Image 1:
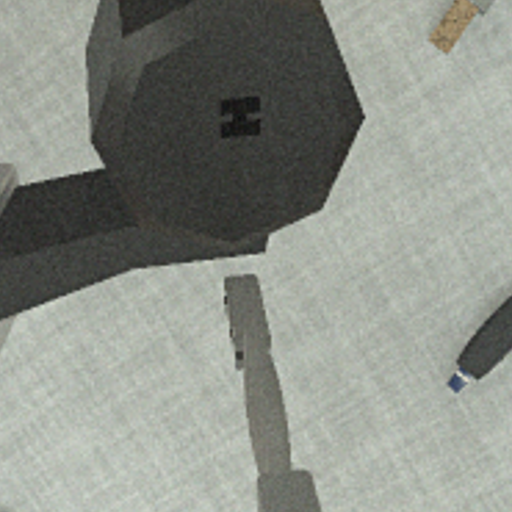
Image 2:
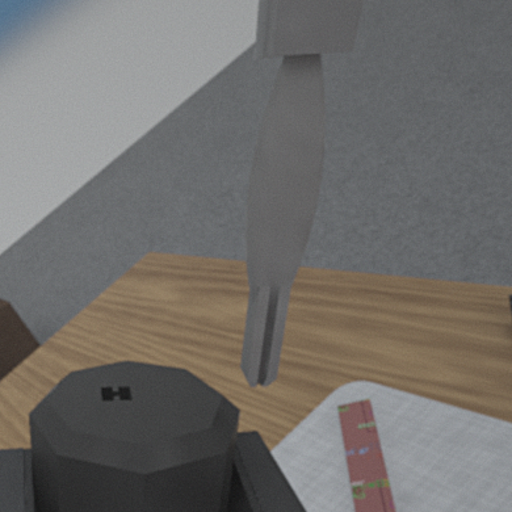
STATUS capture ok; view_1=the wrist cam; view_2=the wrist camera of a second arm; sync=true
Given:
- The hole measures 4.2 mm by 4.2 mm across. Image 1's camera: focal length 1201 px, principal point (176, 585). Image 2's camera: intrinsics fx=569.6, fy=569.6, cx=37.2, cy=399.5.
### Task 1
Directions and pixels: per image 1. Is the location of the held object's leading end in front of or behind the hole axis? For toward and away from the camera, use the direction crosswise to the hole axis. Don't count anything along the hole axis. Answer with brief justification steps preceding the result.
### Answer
Image 1: tip at (239, 283), hole at (240, 117)
Image 2: tip at (256, 383), hole at (116, 393)
Let g be the gap along the axis, d the offset away from image 1's camera, and s the offset to the right in image 1
s ≈ -4.0 mm
In image 1 it looks 17.3 mm out along the axis: 0.44 g + 0.9 d + 0.03 s = 17.3
In image 2 it looks 1.7 mm out along the axis: 0.88 g + 0.12 d + 0.45 s = 1.7
Solving: g = 1.4 mm, d = 18.7 mm
Answer: Behind
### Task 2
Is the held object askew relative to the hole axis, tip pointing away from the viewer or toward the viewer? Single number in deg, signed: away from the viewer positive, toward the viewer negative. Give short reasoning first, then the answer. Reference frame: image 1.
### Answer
Tip at (239, 283)
30 mm back along its center line: (272, 448)
If it were straight, that would be at (273, 449)
The difference has a component of 1.9 px toward the viewer
At about 7.71 px/mm, that's 1.9 / 7.71 = 0.2 mm
Its rear end leans asin(0.2 / 30) = 0° that way
Answer: 0
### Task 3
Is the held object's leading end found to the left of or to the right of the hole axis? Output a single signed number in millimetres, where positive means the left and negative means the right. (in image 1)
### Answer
4.0
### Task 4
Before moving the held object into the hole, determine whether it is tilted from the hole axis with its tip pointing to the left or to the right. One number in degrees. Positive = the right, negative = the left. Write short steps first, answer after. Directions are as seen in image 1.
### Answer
Tip at (239, 283)
30 mm back along its center line: (272, 448)
If it were straight, that would be at (273, 449)
The difference has a component of 0.4 px to the left
At about 10.19 px/mm, that's 0.4 / 10.19 = 0.0 mm
Its rear end leans asin(0.0 / 30) = 0° that way
Answer: 0
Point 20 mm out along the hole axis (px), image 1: (263, 214)
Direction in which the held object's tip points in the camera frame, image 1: [-0.07, -0.72, 0.69]
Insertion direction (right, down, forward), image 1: [-0.08, -0.72, 0.69]
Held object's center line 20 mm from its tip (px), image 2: (277, 235)
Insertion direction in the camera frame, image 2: [0.05, 0.88, 0.48]
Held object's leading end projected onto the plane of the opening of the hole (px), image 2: (255, 392)
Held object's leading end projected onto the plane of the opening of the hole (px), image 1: (237, 276)
